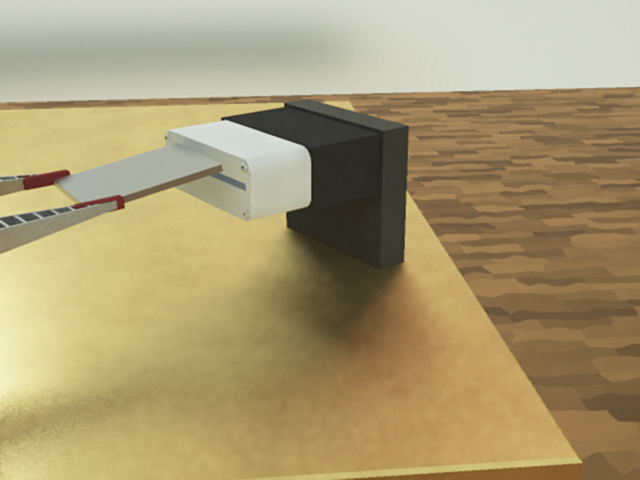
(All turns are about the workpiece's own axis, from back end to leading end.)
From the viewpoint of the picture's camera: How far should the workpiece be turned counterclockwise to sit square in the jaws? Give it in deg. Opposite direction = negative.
0
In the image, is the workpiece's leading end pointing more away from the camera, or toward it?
away
